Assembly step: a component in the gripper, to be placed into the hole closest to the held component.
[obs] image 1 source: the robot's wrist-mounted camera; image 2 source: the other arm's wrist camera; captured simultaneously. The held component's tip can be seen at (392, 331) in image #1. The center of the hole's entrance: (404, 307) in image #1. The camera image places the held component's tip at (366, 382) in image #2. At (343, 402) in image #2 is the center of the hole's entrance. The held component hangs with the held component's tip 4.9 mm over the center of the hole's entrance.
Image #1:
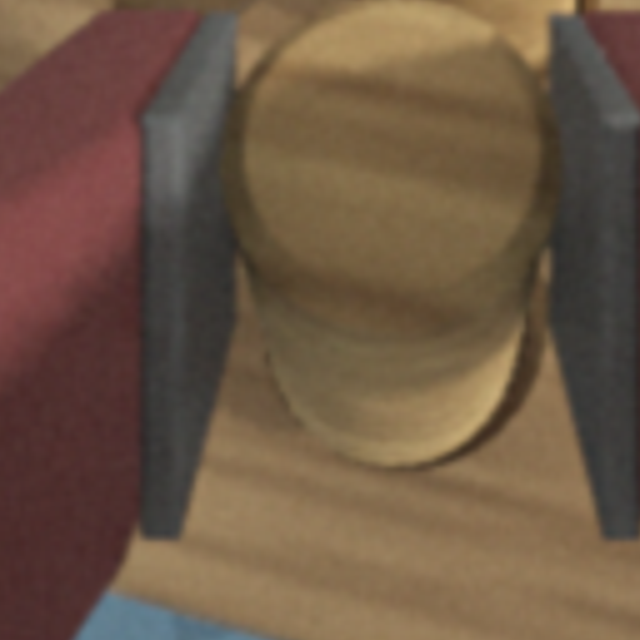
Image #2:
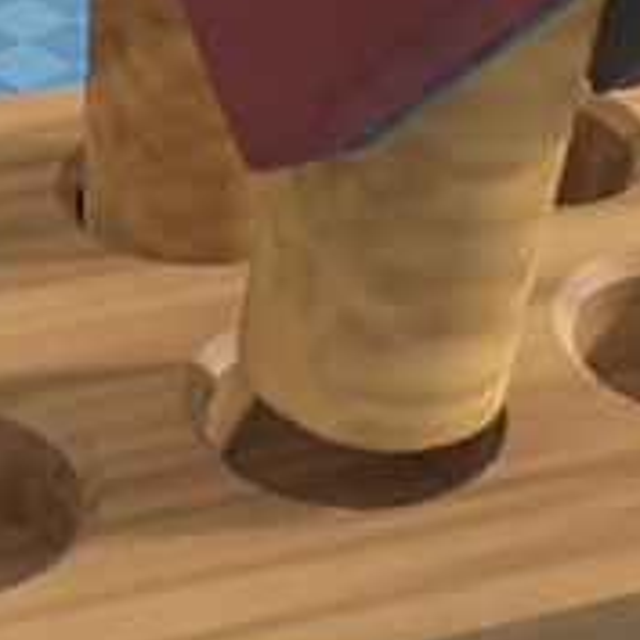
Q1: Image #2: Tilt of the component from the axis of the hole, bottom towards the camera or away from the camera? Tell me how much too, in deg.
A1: 3 deg towards
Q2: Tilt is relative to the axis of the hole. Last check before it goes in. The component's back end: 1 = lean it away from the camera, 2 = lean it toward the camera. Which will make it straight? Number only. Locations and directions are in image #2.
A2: 2
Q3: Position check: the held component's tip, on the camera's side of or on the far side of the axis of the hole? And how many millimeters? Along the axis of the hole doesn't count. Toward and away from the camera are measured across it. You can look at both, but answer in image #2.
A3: 3.1 mm to the camera's side
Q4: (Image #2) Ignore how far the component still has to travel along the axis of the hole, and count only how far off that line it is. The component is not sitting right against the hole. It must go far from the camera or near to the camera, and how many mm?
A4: Far from the camera, by 3.1 mm.
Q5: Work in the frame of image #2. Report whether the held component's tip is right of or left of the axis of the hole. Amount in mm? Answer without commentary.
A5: 1.7 mm right
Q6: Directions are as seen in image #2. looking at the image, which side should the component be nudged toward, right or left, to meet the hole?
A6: left
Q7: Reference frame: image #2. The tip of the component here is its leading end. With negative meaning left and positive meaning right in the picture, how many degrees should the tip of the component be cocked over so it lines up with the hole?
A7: 5°
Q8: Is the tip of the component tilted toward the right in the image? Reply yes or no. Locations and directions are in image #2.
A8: no
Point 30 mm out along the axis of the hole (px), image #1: (371, 202)
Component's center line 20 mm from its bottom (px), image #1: (392, 268)
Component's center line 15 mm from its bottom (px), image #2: (397, 235)
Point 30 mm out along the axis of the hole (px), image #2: (374, 113)
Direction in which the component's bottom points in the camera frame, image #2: [-0.10, 0.86, 0.51]
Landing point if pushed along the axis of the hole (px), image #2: (361, 426)
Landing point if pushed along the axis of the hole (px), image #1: (396, 345)
